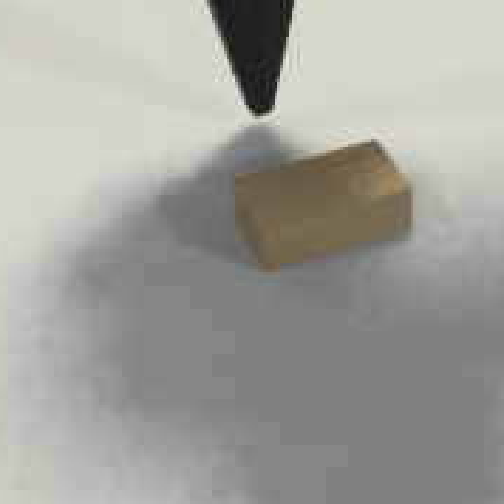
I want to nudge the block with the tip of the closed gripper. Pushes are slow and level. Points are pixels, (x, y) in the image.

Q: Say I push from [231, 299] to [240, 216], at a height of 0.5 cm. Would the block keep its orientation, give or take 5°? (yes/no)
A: no
